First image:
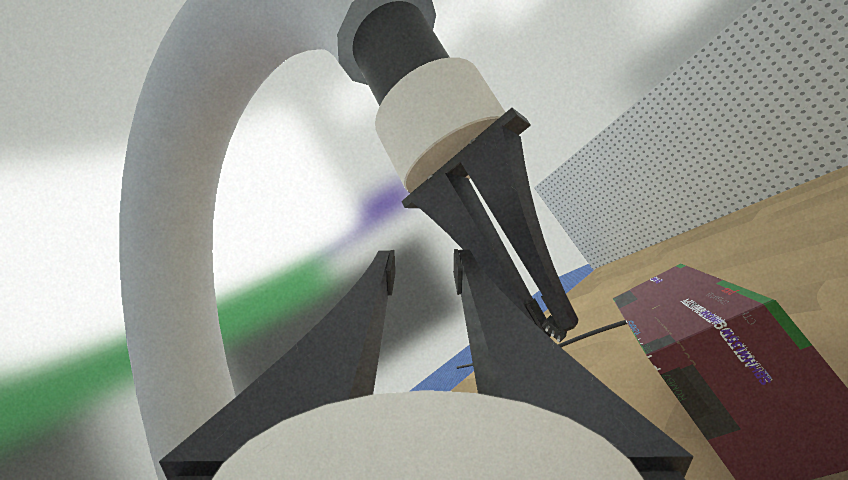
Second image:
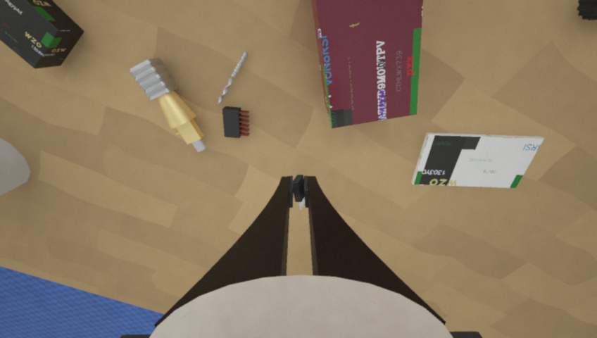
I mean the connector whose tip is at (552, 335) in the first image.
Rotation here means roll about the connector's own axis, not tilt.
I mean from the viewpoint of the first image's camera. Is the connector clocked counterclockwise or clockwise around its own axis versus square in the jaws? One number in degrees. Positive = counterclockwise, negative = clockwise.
20
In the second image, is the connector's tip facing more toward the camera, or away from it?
away
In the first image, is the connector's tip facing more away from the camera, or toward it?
toward
